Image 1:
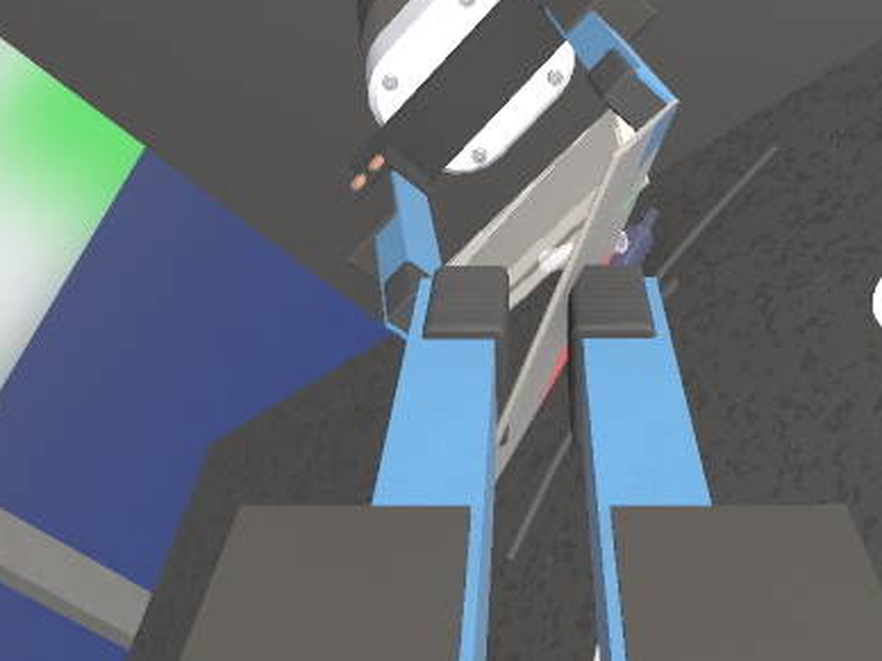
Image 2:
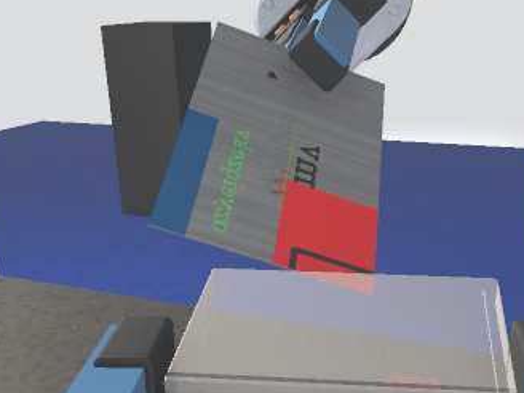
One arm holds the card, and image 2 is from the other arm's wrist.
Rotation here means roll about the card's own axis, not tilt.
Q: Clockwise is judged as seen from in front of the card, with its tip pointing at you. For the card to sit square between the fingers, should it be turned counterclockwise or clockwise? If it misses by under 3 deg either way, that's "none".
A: clockwise
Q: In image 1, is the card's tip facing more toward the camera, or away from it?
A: away
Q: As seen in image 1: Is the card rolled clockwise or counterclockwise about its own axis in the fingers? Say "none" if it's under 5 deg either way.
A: clockwise
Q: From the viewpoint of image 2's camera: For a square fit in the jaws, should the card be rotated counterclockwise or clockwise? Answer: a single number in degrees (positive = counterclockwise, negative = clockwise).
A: -23
